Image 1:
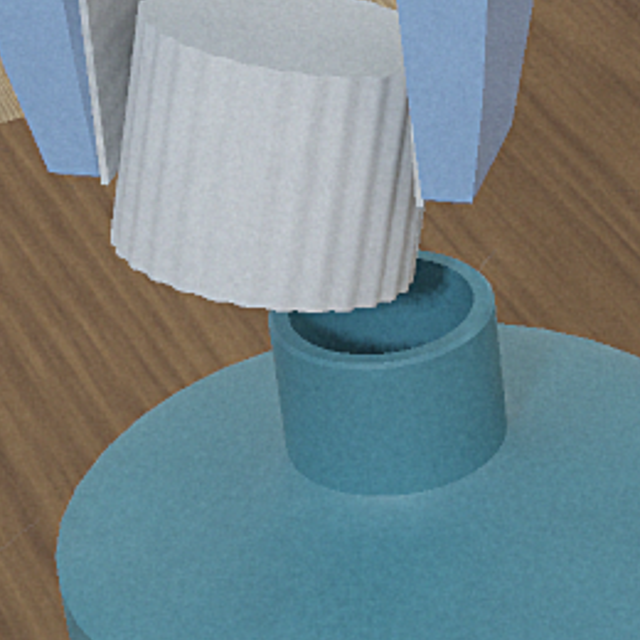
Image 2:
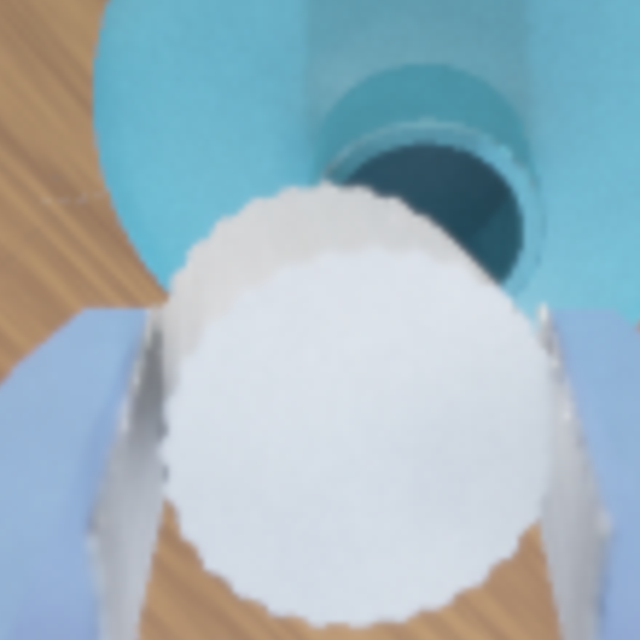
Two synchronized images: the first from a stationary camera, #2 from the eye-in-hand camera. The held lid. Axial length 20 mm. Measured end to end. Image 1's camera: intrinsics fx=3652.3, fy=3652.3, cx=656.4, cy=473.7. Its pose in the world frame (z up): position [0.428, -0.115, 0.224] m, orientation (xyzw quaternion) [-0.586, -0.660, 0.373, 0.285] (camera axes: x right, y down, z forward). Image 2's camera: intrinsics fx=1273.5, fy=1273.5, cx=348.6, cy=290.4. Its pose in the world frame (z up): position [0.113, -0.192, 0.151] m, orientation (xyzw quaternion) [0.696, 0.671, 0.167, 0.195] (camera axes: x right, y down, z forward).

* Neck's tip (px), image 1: (381, 304)
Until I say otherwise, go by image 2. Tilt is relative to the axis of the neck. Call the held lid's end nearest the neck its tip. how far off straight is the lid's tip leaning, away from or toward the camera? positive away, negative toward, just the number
+14.2°
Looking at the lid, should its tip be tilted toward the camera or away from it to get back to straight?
toward
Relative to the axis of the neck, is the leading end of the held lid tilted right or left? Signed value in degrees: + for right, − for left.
-10.5
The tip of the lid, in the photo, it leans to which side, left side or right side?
left
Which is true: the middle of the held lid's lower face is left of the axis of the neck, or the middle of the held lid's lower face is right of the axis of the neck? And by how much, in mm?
Left, 8.1 mm
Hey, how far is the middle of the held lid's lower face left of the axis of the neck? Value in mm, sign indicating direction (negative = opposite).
8.1
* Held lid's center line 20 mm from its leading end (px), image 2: (365, 441)
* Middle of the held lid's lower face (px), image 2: (322, 346)
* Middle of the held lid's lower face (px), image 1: (262, 255)
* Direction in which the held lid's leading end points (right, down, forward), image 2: [-0.16, -0.27, 0.95]
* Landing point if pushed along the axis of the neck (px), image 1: (274, 335)
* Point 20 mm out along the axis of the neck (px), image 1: (356, 104)
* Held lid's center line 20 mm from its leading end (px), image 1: (293, 33)
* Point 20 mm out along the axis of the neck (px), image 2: (431, 368)
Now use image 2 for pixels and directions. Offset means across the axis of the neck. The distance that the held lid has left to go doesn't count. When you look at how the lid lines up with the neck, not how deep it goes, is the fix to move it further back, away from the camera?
No
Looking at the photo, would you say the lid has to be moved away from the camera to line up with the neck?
No
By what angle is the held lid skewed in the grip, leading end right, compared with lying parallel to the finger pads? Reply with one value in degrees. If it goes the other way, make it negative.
-9.1
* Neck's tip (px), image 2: (424, 235)
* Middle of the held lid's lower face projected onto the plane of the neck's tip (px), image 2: (326, 295)
